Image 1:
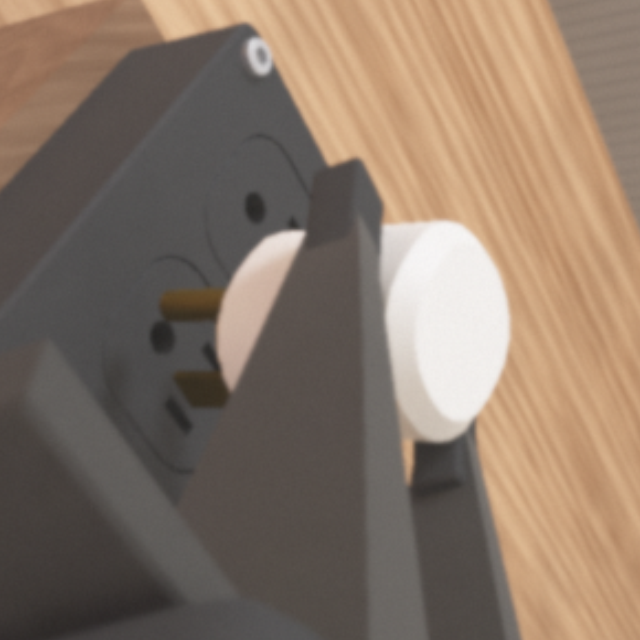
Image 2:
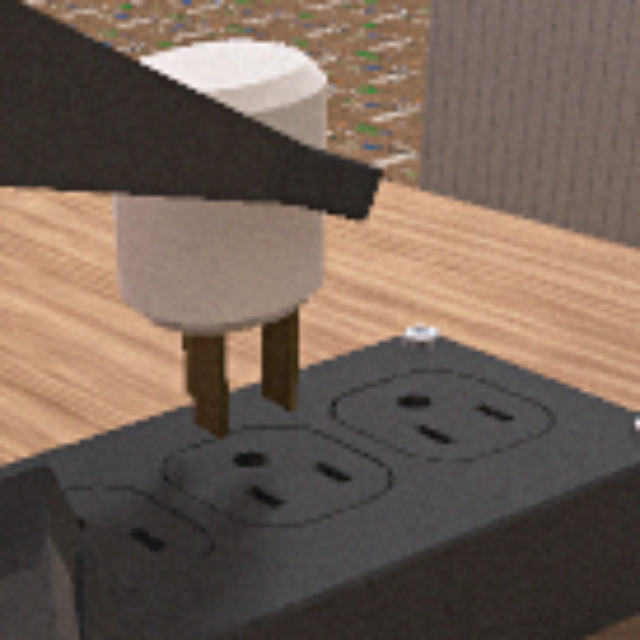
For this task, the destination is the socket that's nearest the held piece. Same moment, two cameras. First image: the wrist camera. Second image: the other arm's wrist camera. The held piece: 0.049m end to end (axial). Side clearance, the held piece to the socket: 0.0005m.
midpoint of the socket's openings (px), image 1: [181, 365]
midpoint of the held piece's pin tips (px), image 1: [187, 335]
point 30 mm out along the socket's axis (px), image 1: [333, 355]
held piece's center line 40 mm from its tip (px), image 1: [408, 332]
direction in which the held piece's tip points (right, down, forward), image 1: [-0.84, -0.02, 0.54]
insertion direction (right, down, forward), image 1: [-0.85, 0.03, 0.53]
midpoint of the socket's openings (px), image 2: [275, 472]
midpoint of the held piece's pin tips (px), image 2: [224, 406]
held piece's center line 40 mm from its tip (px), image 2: [217, 134]
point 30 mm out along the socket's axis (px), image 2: [278, 275]
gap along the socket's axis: 8.7 mm
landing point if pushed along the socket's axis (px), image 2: [224, 459]
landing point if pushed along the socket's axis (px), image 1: [145, 339]
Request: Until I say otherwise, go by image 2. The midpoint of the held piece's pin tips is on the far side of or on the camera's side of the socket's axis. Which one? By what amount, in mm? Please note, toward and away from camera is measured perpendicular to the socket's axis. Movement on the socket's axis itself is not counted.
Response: far side, 4.7 mm
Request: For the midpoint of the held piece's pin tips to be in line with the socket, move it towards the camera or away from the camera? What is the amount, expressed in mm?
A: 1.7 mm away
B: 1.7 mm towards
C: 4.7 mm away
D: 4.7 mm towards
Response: D
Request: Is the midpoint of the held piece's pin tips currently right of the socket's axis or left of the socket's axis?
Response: left
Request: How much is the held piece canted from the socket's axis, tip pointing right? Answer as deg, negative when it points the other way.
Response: 1
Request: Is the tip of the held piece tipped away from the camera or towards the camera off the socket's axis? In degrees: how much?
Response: away, 3°
